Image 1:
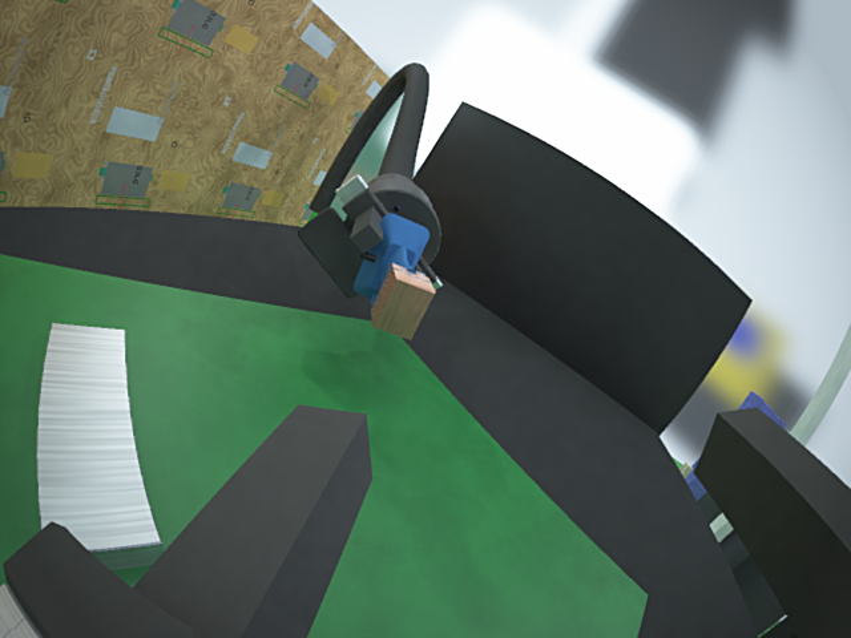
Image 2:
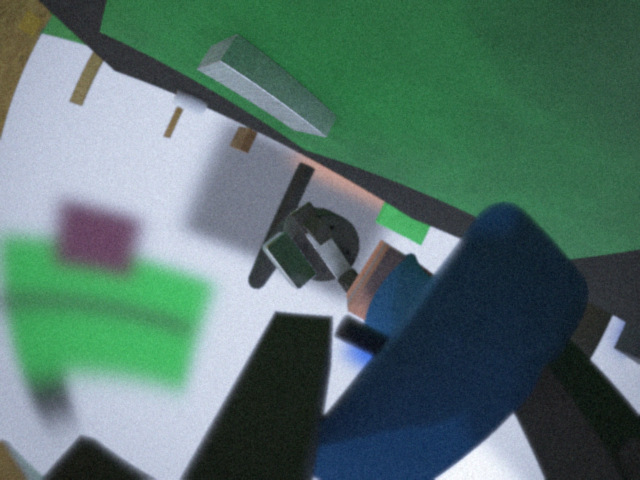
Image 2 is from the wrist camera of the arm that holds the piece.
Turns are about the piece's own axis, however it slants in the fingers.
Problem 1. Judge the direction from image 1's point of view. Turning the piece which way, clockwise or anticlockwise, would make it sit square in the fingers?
clockwise
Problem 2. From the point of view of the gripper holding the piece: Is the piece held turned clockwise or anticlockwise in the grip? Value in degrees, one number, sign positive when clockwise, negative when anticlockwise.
29.2
